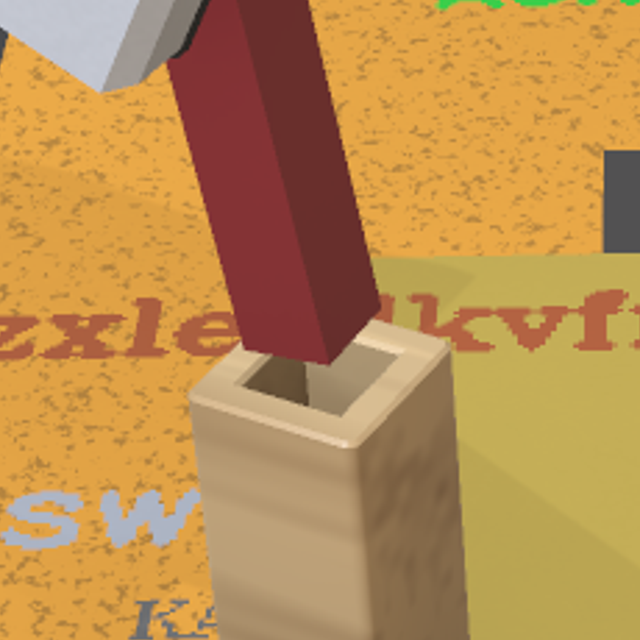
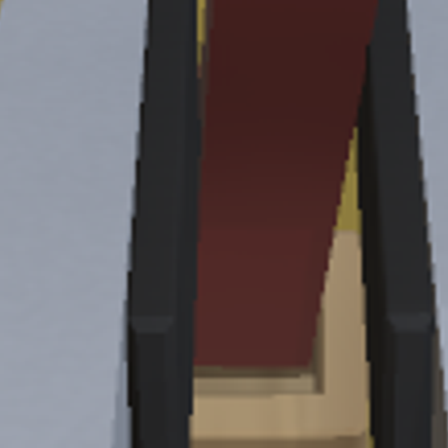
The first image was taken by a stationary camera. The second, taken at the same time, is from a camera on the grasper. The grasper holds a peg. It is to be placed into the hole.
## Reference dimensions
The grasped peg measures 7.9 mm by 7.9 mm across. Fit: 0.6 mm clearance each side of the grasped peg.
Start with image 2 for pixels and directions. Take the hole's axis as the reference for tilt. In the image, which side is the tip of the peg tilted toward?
Left
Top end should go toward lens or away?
away
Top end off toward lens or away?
toward
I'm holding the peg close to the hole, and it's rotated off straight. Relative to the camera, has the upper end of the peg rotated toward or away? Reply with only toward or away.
toward
